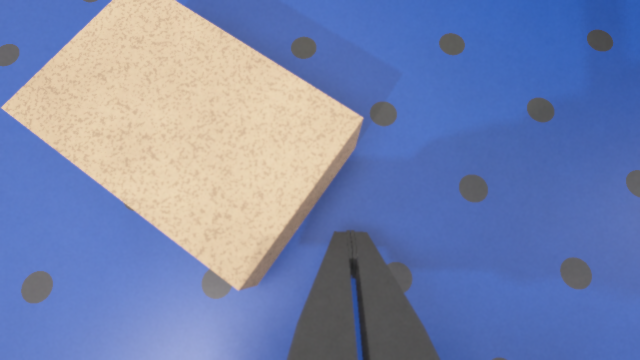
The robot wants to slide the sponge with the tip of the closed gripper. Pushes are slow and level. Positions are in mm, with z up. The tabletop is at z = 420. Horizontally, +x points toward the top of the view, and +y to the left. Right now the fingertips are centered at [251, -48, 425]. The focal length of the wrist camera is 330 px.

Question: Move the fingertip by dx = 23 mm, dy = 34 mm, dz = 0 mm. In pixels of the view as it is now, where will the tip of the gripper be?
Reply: [260, 178]

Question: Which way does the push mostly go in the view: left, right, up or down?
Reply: left

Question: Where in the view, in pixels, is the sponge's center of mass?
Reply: [196, 130]

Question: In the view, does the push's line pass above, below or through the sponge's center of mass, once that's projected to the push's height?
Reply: Through it

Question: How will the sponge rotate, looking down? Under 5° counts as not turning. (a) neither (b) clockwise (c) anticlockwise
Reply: a

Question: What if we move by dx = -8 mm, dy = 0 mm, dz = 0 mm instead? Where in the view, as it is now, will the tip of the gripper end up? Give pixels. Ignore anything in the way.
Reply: [350, 263]
